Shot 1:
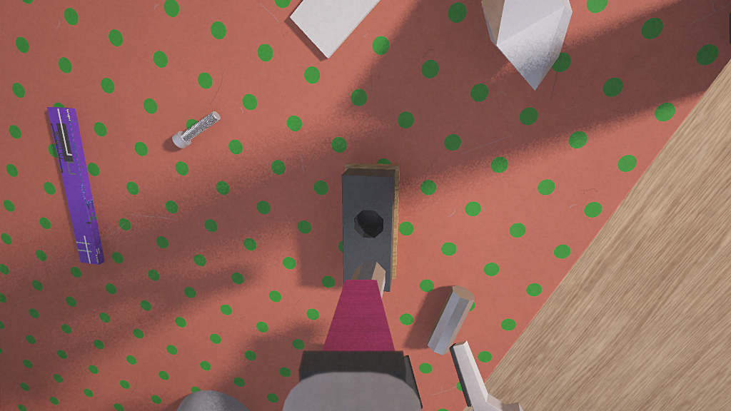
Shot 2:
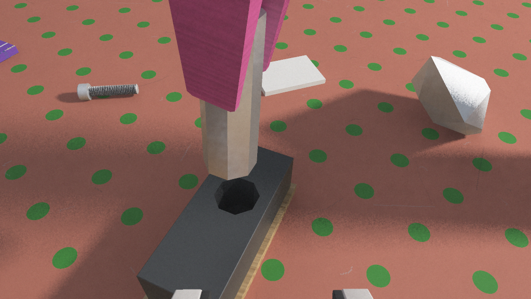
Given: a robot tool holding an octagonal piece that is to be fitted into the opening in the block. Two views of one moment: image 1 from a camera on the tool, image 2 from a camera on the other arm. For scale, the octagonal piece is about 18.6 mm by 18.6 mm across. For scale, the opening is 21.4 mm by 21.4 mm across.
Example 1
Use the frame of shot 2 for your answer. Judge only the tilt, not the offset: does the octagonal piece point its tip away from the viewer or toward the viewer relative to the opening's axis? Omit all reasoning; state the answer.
toward

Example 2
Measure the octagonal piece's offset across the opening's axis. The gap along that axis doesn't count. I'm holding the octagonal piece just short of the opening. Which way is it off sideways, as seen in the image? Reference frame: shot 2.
Left.

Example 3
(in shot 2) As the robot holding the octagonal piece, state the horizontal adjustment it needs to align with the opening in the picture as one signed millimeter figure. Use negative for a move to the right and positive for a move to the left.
-2 mm

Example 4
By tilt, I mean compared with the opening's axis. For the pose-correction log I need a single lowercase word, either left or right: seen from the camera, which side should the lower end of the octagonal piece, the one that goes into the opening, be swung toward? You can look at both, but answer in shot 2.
right

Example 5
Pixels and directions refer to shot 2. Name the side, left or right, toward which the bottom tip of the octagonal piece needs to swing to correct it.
right

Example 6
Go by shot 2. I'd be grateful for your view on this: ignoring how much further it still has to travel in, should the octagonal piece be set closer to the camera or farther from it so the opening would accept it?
farther

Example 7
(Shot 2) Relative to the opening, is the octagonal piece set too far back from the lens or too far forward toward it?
Too far forward toward the lens, 18 mm.
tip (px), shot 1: (370, 275)
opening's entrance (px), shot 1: (368, 224)
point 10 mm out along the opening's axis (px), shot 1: (366, 229)
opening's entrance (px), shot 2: (236, 195)
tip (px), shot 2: (230, 160)
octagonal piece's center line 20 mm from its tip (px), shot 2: (230, 118)
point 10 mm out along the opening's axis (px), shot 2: (236, 182)
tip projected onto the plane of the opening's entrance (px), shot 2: (234, 226)
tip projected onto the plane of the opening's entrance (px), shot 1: (378, 245)

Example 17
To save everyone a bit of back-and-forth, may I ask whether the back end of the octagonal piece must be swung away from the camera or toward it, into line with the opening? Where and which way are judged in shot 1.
Away

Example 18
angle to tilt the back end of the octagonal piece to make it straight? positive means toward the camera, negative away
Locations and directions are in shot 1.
-5°
